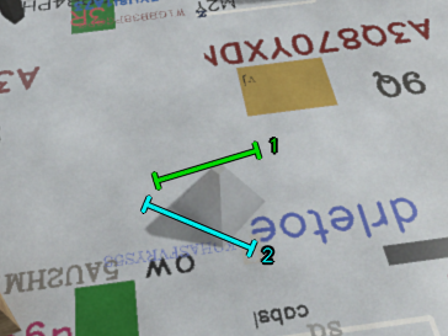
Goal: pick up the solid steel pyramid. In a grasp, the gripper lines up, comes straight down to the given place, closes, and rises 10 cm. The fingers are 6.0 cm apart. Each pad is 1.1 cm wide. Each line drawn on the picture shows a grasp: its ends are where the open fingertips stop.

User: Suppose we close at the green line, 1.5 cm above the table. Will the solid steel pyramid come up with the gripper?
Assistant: No
